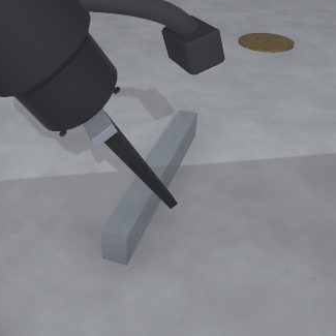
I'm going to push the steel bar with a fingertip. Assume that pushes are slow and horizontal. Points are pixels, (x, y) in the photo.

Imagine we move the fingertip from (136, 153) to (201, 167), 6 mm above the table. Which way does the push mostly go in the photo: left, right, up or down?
right

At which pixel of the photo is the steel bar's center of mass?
(158, 173)

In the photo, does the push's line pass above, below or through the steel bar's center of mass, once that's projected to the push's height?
Above it

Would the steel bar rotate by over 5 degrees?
Yes.
